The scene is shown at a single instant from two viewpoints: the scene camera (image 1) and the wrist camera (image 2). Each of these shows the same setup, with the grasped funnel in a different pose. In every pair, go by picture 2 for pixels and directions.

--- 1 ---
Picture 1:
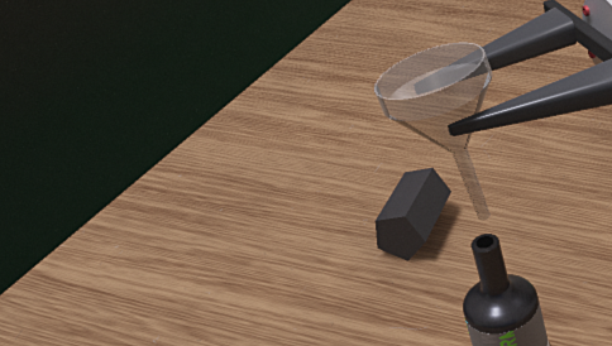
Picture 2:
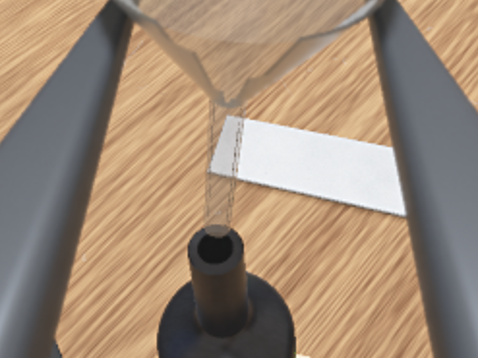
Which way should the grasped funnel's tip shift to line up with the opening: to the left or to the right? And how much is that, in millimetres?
Left, 0.9 mm
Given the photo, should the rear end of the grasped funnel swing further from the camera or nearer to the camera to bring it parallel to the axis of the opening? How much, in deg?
Nearer, 3°

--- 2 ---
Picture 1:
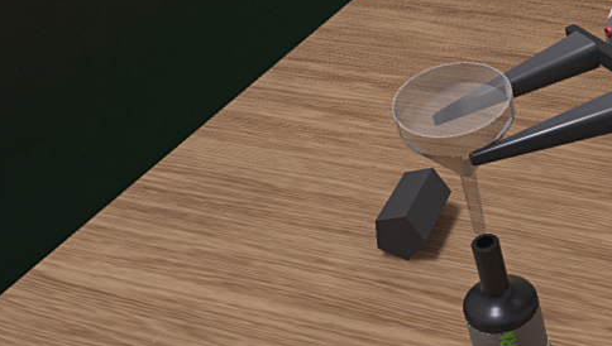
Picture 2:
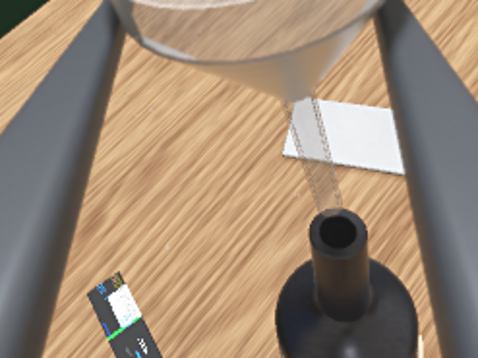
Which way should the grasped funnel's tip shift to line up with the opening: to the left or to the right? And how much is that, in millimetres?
Right, 1.2 mm
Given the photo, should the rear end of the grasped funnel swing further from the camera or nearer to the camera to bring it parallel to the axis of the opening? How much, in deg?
0°

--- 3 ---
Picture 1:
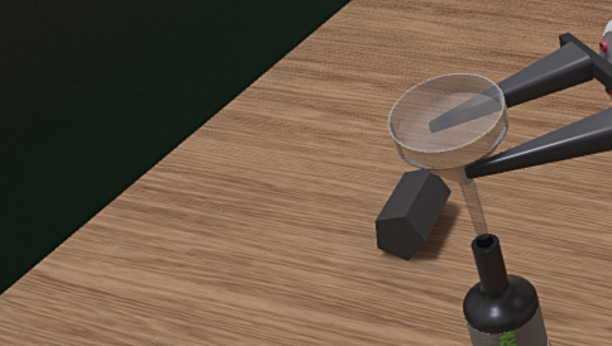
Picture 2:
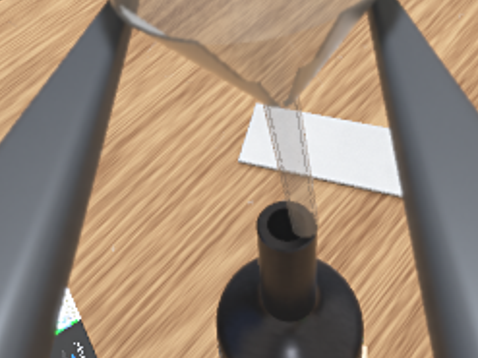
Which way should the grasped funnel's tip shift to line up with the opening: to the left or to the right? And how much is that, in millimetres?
Left, 4.0 mm
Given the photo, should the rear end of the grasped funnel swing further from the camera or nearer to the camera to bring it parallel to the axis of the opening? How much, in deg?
Nearer, 4°

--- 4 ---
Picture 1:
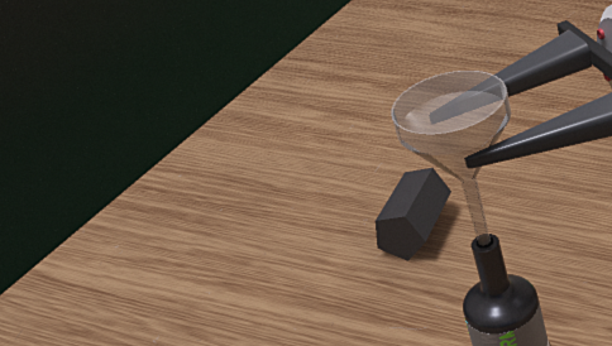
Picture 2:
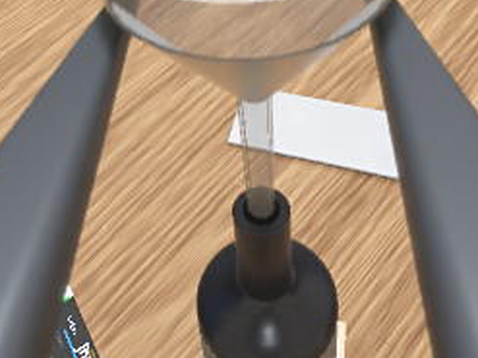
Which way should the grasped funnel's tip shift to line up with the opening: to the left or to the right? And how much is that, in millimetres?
0.0 mm
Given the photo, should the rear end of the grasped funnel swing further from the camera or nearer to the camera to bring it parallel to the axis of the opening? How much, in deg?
0°
